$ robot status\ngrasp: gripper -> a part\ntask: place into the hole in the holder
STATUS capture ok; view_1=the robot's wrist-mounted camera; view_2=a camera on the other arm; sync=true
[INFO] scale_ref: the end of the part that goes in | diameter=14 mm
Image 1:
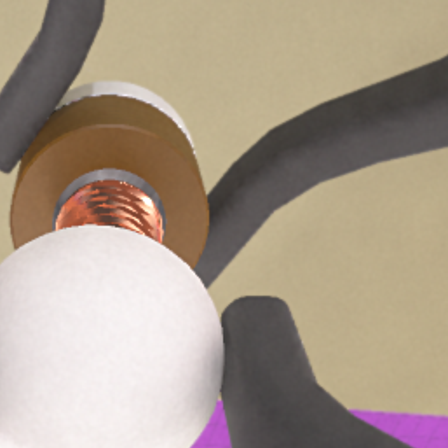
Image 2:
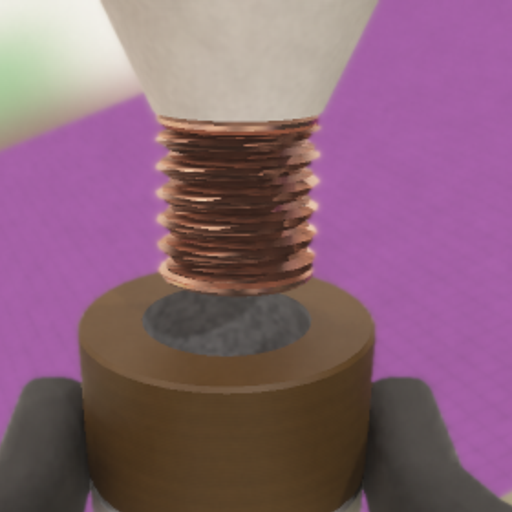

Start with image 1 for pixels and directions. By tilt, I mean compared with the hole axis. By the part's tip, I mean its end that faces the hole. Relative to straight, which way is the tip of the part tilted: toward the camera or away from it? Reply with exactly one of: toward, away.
toward
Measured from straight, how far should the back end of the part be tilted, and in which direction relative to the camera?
5°, toward the camera
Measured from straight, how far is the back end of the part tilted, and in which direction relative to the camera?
5°, away from the camera
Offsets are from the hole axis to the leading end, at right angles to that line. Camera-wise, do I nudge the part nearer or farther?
farther
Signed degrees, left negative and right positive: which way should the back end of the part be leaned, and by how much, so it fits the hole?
+4°
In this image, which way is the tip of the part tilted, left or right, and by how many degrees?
Right, 4 degrees
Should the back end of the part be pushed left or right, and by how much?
Right, 4°
